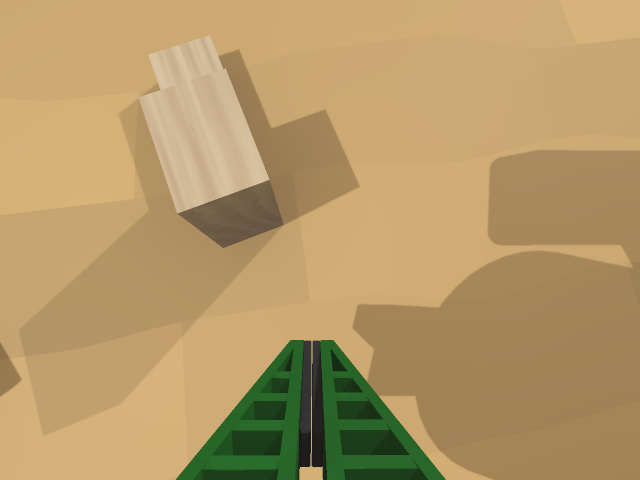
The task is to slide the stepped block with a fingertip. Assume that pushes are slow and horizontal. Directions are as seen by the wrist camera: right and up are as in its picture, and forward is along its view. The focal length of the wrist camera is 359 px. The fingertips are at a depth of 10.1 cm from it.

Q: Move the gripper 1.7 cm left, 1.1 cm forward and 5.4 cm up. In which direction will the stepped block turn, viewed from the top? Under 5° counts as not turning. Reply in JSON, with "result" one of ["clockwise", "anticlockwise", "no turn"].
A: {"result": "anticlockwise"}

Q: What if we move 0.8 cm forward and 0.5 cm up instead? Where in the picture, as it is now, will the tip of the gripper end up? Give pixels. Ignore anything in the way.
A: (312, 328)

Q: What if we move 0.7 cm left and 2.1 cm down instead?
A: (286, 428)
